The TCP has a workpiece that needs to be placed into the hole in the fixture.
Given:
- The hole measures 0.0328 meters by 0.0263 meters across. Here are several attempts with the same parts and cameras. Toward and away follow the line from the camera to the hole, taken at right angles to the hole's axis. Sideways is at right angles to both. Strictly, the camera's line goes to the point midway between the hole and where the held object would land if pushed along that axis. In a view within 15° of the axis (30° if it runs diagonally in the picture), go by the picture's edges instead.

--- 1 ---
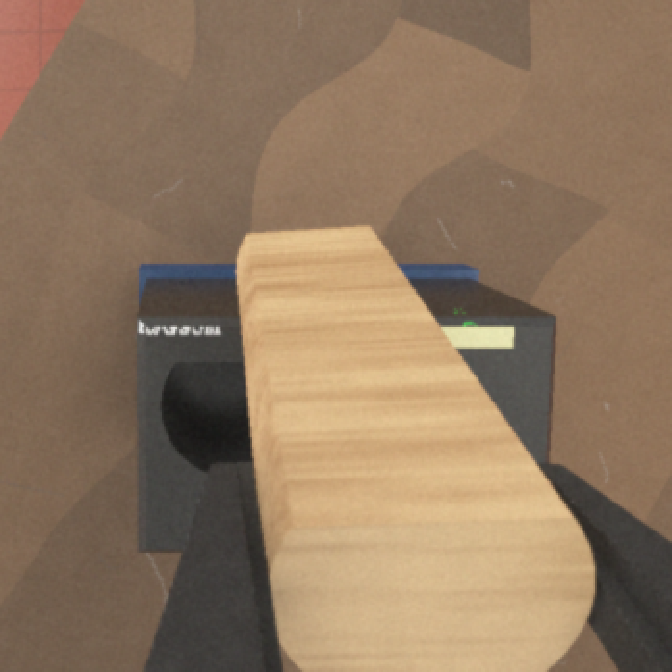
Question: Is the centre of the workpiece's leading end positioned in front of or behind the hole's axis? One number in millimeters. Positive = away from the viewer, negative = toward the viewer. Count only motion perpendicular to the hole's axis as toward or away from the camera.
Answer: -21

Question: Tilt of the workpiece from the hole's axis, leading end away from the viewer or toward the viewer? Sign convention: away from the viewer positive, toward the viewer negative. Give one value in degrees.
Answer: -10

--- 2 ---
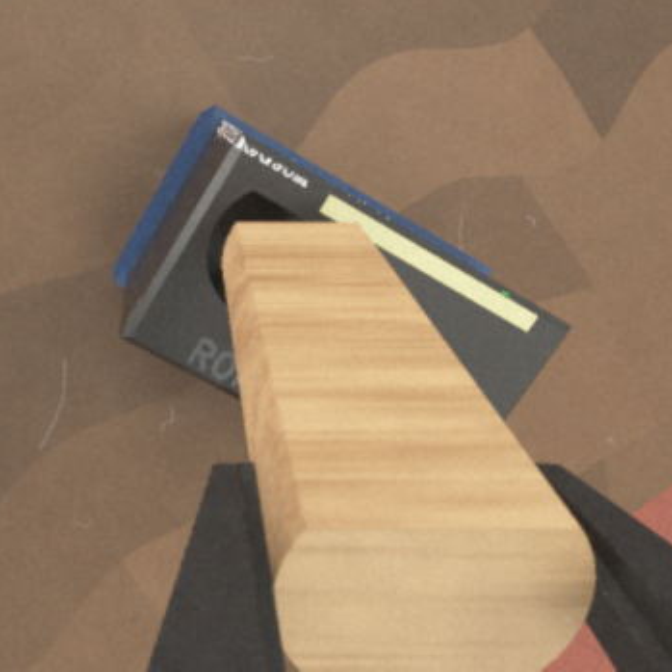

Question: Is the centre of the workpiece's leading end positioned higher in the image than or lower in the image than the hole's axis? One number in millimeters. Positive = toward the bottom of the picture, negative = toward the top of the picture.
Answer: -2

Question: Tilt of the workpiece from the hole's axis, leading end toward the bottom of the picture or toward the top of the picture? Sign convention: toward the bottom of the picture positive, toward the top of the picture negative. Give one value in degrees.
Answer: -8

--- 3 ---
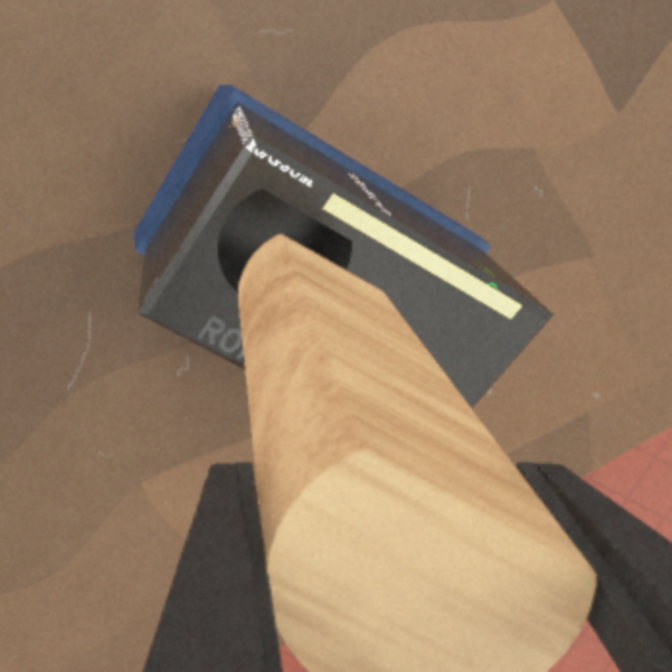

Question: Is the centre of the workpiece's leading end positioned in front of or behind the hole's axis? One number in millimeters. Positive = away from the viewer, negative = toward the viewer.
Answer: 2

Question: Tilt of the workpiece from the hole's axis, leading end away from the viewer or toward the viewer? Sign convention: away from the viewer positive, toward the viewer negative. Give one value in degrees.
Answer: 8

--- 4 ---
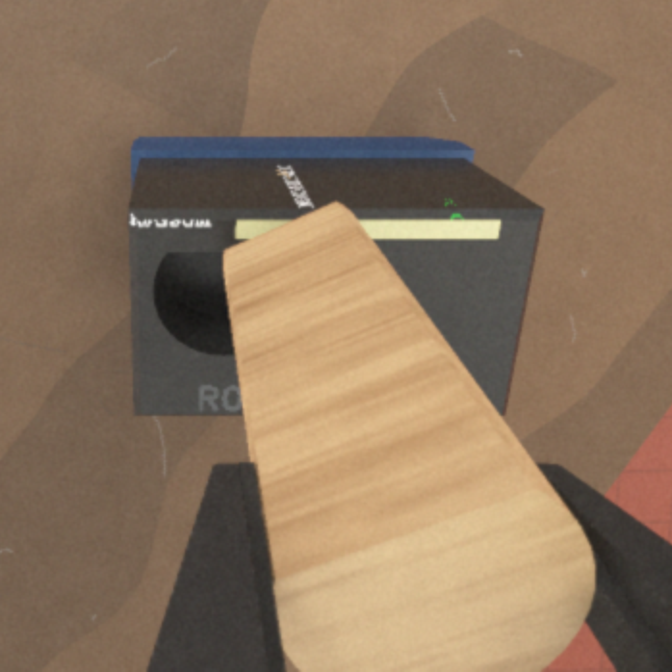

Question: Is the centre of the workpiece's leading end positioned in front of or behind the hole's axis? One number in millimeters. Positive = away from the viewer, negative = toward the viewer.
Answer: -8

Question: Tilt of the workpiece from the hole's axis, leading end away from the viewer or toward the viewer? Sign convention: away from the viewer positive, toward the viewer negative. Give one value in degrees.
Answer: 0

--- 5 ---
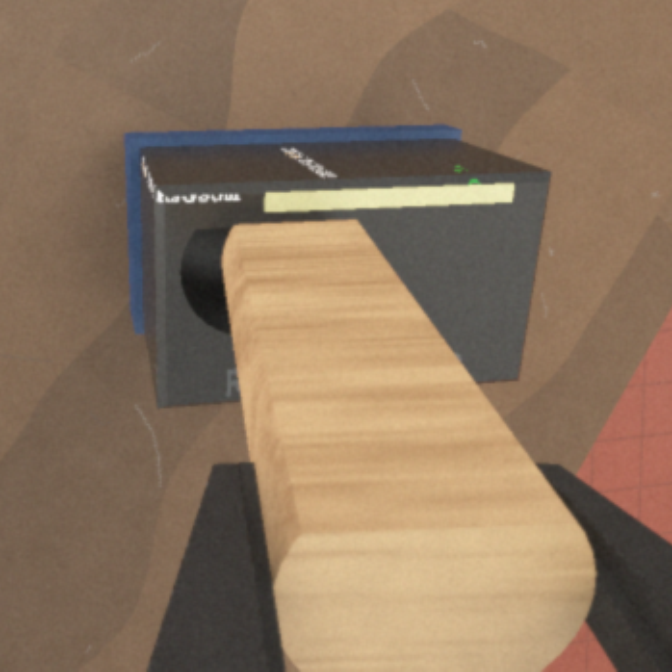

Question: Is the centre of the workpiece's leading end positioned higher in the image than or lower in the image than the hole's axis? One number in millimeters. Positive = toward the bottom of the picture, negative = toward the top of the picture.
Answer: -5

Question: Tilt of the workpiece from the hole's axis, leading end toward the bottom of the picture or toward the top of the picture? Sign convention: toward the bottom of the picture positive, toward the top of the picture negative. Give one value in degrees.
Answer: -3

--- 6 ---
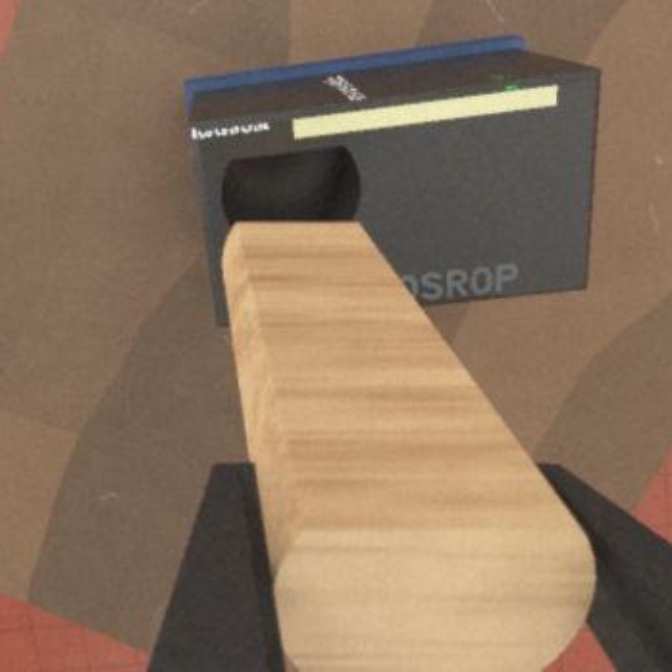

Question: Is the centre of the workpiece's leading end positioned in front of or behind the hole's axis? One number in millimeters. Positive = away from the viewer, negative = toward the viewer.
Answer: 7
